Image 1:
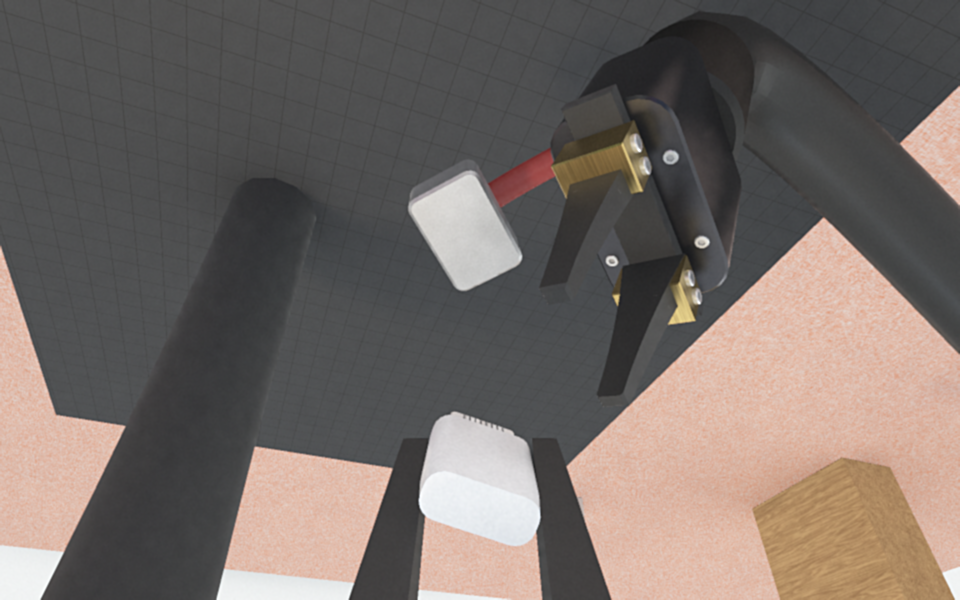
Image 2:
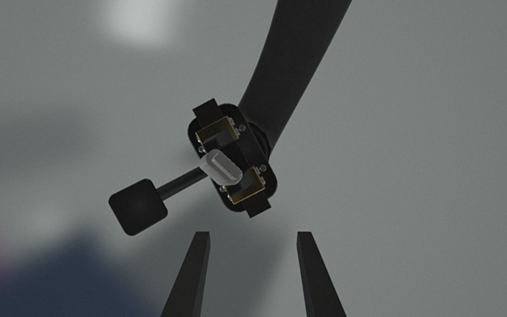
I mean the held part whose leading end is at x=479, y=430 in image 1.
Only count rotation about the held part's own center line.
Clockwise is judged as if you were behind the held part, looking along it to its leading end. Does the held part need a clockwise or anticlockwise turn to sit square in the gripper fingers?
Anticlockwise
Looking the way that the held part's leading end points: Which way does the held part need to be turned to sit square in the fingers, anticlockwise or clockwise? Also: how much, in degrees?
Anticlockwise, 20°
